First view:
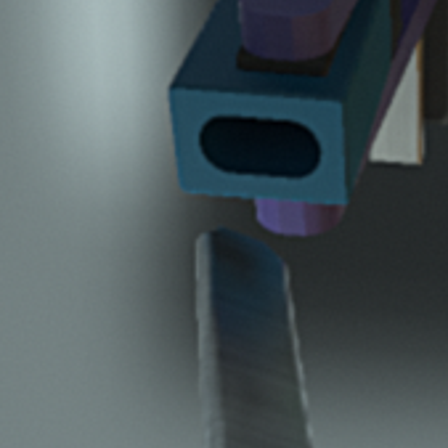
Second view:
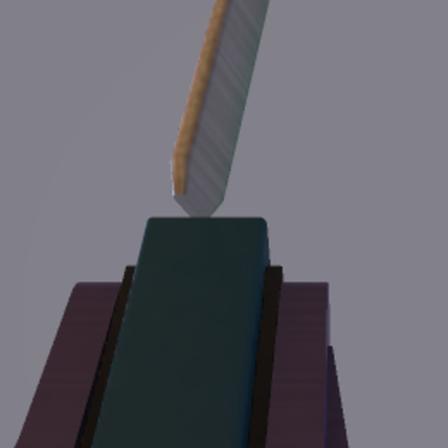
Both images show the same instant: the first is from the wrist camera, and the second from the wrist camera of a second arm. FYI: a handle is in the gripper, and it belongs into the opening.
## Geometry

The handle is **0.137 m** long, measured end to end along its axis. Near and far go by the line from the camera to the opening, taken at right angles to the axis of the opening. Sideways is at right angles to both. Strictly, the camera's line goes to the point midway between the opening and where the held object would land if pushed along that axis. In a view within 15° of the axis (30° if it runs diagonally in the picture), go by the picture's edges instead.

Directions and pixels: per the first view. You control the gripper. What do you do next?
Tilt the handle's tail end 10 deg to the left and 11 deg further from the camera, pivoting on its leading end. Twist it 24 deg anticlockwise, as seen from its tail end. Move the handle 1.7 mm to the left and 3.8 mm nearer to the camera. Then push it straight in.
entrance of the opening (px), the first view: (260, 147)
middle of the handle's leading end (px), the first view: (240, 242)
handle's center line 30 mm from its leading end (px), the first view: (253, 379)
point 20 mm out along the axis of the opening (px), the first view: (220, 240)
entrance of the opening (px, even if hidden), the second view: (215, 283)
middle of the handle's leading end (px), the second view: (190, 208)
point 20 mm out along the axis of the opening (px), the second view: (233, 169)
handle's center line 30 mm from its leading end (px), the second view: (236, 26)
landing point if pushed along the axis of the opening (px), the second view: (175, 283)
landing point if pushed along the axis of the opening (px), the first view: (263, 185)
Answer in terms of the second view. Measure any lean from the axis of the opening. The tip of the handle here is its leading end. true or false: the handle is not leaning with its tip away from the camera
false
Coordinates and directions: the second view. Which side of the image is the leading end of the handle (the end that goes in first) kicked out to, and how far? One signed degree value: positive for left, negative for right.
3°
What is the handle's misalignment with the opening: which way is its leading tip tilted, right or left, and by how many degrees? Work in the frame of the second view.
Left, 3 degrees
